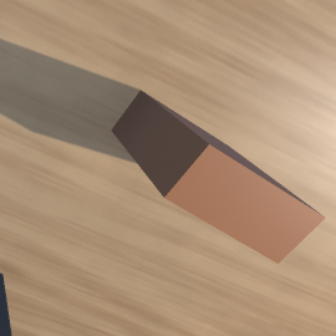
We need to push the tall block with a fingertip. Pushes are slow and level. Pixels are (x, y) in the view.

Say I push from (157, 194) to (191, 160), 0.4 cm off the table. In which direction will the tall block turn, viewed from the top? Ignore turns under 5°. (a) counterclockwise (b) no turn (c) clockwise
a
